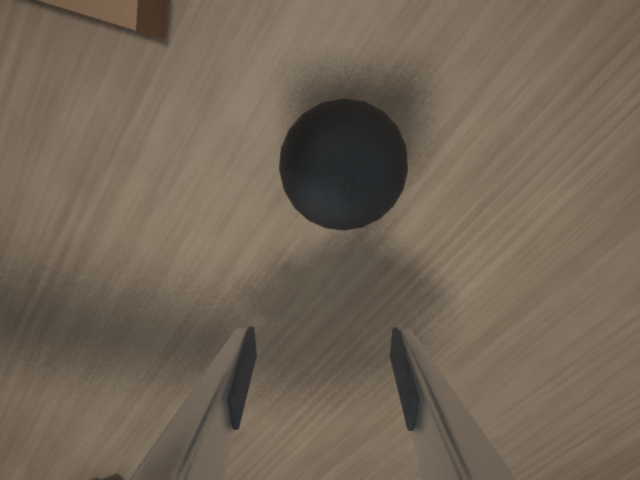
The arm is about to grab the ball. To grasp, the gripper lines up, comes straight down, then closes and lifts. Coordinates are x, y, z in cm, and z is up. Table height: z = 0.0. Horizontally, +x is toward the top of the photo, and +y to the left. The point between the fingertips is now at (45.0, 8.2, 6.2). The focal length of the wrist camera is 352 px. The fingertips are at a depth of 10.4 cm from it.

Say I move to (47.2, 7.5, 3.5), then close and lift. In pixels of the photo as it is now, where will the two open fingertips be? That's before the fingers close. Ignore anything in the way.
(287, 235) and (404, 235)

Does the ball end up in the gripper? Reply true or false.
false
